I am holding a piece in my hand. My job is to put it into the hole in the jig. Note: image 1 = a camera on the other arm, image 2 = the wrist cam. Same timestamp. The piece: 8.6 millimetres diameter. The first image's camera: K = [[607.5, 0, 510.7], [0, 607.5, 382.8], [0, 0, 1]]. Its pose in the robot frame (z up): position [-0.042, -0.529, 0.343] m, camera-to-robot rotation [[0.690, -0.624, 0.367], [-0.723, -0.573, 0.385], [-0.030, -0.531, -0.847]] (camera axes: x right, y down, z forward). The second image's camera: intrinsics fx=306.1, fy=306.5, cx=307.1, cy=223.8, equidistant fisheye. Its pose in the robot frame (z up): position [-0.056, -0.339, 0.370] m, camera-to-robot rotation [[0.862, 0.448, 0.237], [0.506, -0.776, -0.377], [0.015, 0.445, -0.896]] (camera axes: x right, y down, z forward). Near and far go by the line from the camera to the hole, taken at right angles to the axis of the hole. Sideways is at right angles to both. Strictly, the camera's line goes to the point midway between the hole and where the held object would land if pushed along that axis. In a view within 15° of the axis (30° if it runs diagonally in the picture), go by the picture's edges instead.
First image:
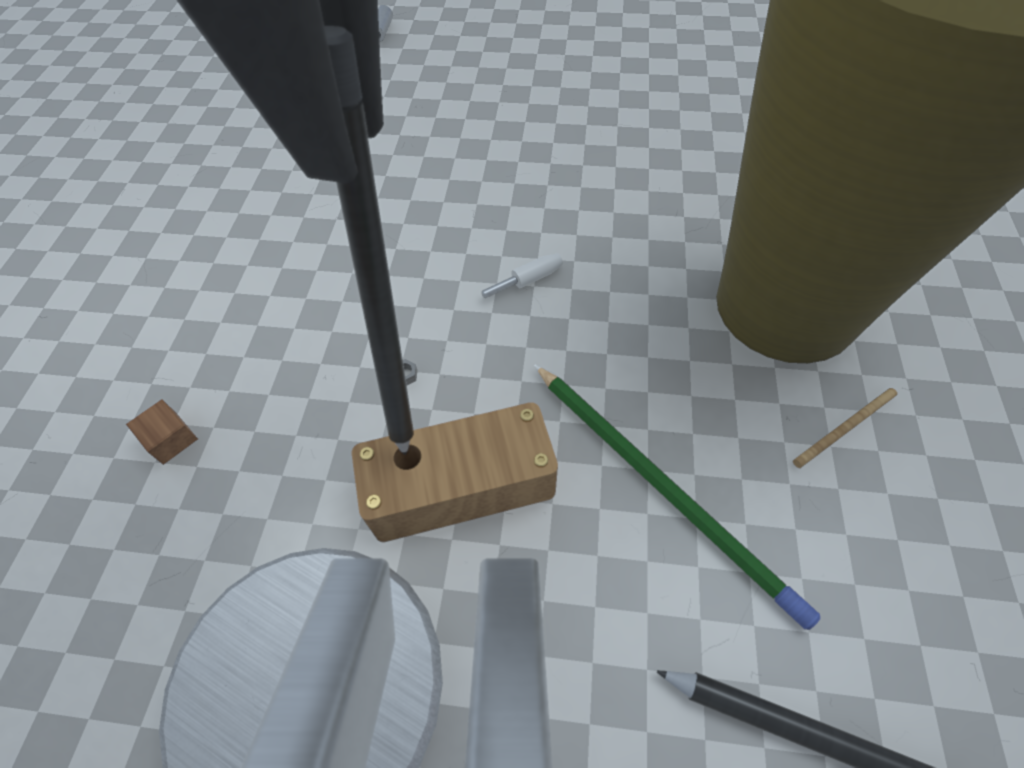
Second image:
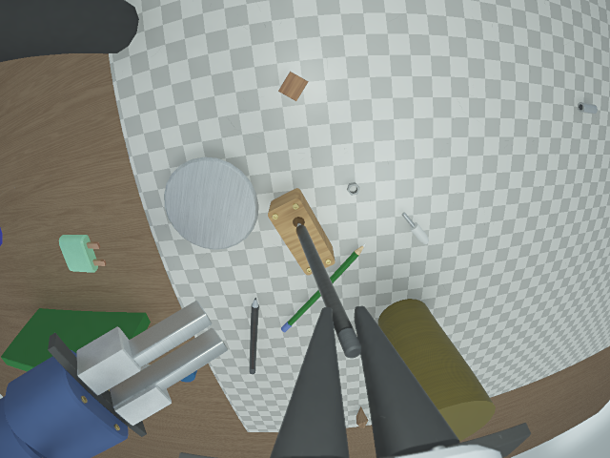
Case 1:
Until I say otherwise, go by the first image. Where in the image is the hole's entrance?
(407, 457)

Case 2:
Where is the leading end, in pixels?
(404, 454)

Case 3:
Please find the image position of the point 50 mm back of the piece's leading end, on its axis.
(386, 351)

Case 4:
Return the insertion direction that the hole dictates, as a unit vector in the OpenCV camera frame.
[0.03, 0.53, 0.85]

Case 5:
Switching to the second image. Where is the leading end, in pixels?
(298, 223)

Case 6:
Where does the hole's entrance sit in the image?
(298, 222)

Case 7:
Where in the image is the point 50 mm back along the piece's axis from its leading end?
(312, 256)

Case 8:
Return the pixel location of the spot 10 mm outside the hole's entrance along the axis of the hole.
(298, 227)

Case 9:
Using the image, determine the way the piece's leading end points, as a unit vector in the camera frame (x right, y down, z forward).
[-0.21, -0.44, 0.87]

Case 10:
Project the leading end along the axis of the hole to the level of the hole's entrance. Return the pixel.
(298, 221)

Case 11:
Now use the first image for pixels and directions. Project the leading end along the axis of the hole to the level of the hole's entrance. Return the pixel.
(406, 457)

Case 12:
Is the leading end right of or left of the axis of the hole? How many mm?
0 mm

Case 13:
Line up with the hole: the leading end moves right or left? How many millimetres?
0 mm

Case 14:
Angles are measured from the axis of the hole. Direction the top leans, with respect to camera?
Away from the camera.

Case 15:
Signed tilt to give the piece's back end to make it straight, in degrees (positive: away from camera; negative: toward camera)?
-9°

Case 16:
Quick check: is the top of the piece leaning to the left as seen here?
No.

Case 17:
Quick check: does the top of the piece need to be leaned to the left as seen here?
Yes.

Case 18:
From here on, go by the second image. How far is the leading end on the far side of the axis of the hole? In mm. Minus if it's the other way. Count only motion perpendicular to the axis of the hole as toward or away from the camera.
0

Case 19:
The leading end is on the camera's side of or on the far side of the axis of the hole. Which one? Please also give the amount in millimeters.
0 mm
